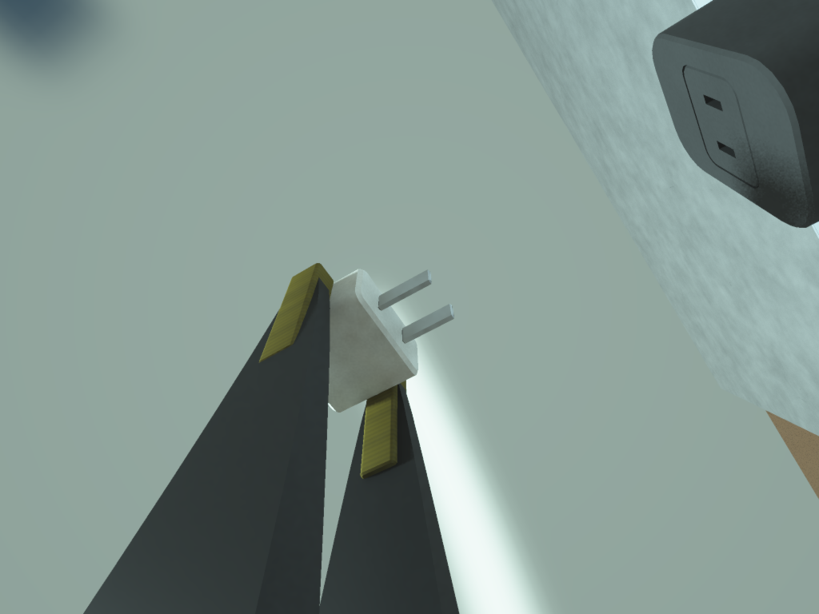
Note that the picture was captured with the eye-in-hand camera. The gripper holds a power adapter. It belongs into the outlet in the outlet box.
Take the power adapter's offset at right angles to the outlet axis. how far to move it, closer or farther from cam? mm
closer, 3.6 mm

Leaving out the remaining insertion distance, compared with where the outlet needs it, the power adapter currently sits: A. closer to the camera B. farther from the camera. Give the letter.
B

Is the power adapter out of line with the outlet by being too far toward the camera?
No

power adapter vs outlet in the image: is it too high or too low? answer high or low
low

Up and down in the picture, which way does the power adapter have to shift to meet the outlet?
Up
